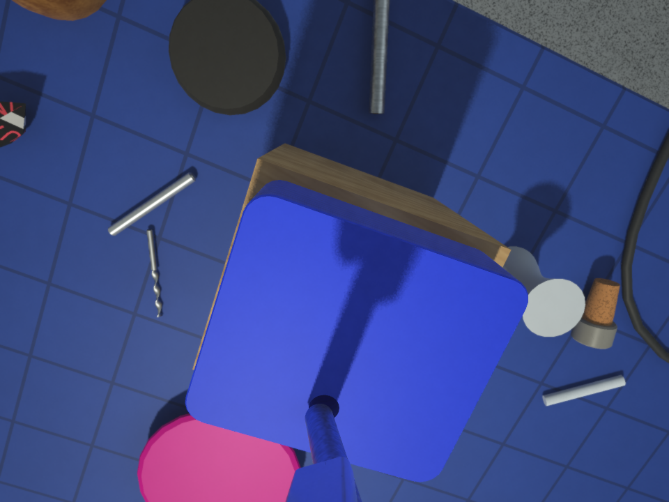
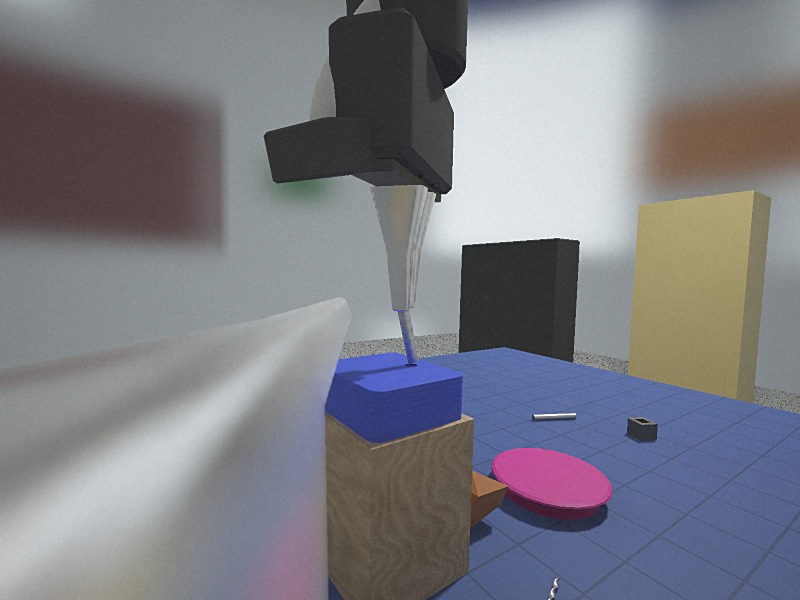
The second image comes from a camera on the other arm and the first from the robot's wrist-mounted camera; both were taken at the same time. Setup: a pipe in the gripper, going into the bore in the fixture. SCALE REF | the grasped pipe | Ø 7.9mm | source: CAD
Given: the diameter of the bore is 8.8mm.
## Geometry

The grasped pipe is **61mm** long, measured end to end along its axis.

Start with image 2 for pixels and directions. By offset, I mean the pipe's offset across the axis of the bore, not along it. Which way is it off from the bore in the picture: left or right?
Right
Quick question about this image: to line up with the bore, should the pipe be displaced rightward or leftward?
It should be displaced leftward.
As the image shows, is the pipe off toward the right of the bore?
Yes
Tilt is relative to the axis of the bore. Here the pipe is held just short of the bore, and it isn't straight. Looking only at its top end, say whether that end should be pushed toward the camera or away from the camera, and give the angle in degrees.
Away from the camera, 6°
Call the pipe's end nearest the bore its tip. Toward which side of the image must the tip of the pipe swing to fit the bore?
Left
